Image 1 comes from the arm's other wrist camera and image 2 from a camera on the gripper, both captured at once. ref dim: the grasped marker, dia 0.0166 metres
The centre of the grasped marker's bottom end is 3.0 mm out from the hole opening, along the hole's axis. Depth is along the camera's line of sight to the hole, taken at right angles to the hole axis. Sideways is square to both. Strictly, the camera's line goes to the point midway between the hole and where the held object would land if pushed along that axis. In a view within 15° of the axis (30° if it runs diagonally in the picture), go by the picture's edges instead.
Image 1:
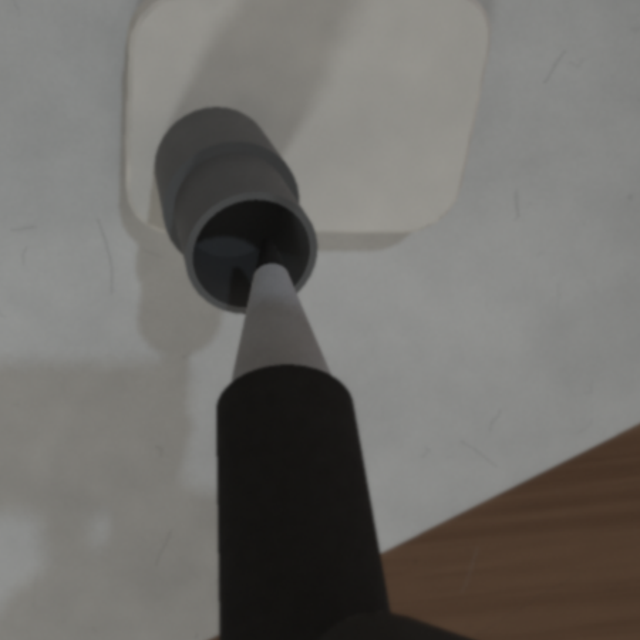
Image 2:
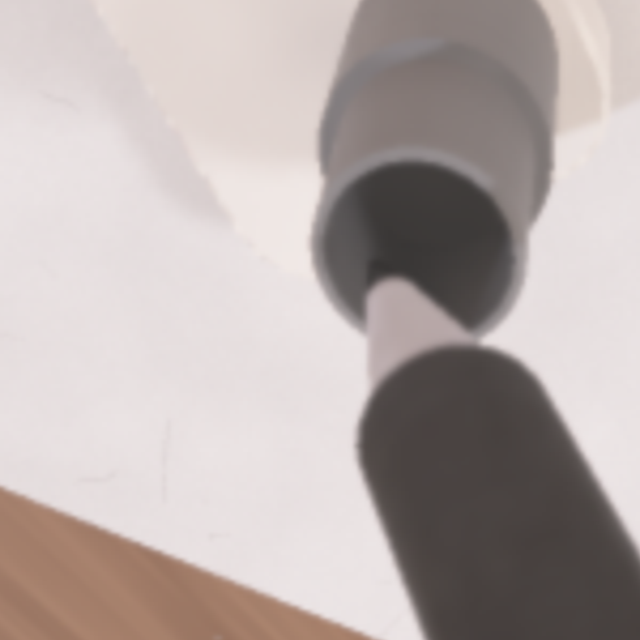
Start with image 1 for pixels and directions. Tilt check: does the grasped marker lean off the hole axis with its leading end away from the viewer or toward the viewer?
toward
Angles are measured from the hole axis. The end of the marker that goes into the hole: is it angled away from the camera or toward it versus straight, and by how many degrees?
Toward the camera, 12°
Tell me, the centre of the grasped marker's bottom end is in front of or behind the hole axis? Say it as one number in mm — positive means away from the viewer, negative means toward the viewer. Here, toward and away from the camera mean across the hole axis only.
-2.3
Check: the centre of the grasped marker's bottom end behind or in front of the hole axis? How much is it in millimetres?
2.3 mm in front
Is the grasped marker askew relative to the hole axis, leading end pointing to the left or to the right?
right
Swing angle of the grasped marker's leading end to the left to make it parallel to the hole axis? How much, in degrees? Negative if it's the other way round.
+12
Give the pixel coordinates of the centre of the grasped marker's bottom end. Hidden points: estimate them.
[267, 241]
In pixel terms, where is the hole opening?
[250, 255]
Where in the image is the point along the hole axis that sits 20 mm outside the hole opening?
[274, 308]
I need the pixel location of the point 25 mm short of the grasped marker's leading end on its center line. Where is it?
[278, 353]
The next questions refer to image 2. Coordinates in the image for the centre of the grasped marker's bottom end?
[375, 267]
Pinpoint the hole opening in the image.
[419, 254]
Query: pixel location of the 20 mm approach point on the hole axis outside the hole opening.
[401, 353]
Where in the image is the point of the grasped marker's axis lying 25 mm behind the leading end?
[429, 382]
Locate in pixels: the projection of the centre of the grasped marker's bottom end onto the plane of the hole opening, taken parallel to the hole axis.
[378, 253]
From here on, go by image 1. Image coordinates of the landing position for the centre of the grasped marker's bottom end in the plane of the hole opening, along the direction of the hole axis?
[264, 234]
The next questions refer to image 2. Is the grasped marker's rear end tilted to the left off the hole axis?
no
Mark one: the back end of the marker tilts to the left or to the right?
right
